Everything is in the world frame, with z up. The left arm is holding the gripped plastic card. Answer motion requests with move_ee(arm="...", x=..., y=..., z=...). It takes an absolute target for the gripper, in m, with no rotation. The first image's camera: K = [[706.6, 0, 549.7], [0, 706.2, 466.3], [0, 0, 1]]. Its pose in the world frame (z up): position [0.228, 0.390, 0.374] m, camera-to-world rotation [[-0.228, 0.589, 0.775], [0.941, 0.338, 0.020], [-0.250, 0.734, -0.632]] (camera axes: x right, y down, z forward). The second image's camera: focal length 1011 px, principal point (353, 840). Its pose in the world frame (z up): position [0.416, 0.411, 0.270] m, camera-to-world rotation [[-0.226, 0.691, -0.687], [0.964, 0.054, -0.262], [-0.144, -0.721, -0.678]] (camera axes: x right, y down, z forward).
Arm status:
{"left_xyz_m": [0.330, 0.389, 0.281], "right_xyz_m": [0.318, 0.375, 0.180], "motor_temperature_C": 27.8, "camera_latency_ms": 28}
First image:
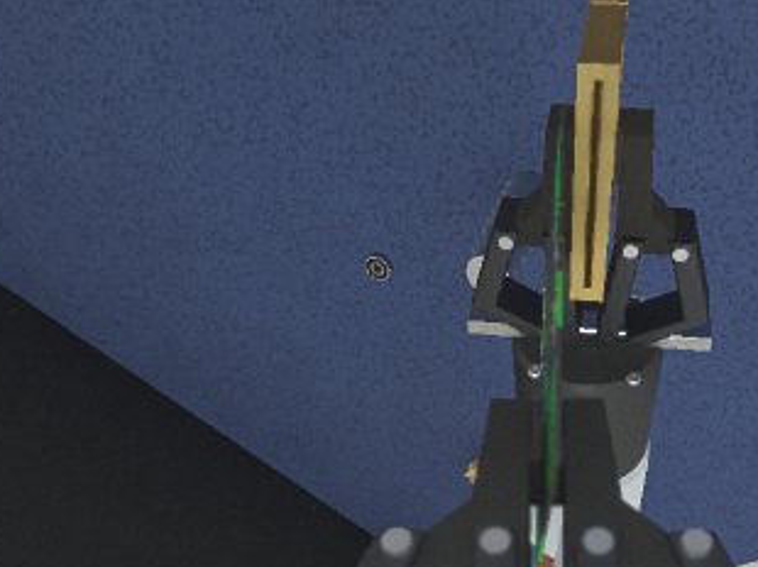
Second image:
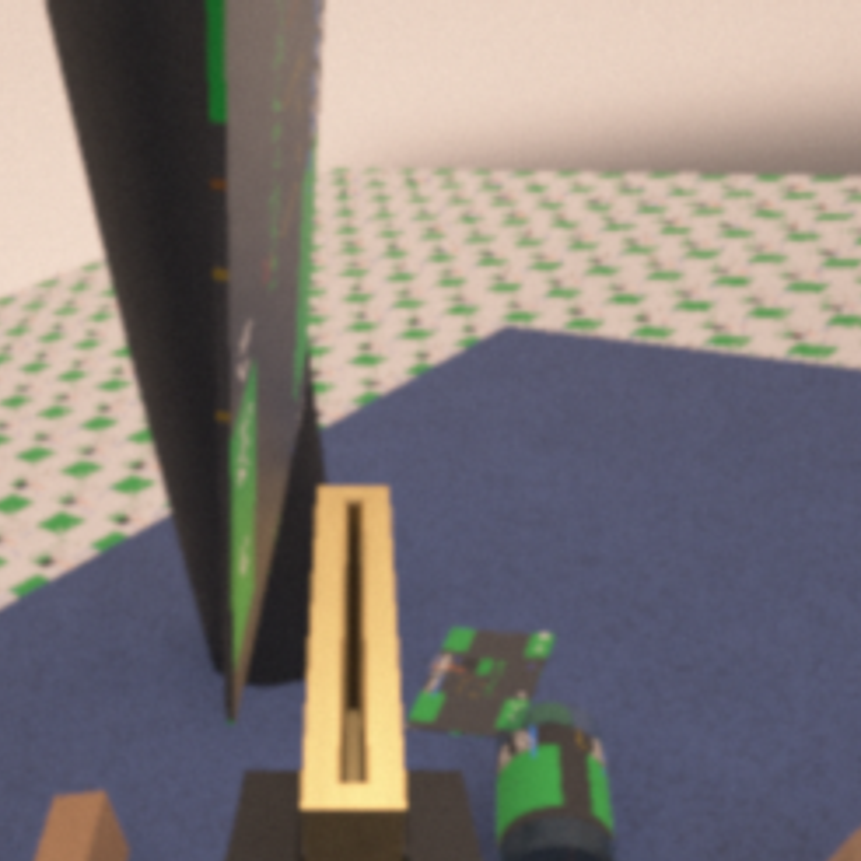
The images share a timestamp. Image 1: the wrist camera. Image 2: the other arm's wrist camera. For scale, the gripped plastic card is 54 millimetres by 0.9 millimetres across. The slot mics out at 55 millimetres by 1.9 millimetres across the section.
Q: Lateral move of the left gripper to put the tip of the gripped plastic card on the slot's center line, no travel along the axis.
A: move_ee(arm="left", x=0.330, y=0.398, z=0.280)
